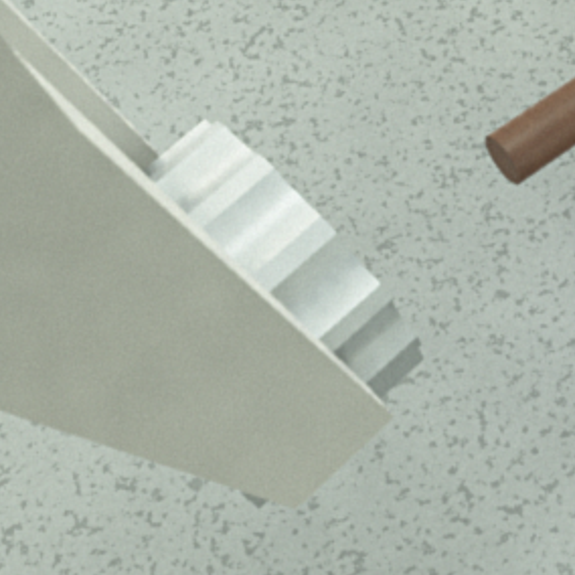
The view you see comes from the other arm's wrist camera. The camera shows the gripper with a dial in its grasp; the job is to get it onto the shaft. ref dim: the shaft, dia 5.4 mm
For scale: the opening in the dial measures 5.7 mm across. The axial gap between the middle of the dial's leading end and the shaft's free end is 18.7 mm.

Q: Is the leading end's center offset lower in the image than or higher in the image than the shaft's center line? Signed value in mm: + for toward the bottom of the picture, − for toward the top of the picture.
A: -3.2
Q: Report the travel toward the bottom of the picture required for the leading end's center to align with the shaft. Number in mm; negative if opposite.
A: +3.2
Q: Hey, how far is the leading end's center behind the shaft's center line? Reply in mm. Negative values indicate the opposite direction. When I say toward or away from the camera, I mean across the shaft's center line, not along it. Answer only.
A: +0.7
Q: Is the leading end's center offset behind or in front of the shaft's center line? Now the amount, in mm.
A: behind, 0.7 mm
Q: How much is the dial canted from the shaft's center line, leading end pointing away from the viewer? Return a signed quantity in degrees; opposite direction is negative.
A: -2
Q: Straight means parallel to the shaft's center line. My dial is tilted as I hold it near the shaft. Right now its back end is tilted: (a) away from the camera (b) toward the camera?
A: a
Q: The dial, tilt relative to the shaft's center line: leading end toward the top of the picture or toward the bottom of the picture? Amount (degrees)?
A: up, 7 degrees
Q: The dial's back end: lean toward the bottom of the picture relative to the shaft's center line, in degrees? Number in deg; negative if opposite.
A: +7
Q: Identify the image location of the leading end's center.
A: (316, 242)
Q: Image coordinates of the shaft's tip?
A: (502, 160)
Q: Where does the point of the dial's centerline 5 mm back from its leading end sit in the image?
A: (274, 279)
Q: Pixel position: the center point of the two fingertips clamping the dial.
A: (240, 336)
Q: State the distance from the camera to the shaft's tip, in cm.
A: 14.1 cm
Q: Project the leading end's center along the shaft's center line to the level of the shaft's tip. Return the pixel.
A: (481, 132)
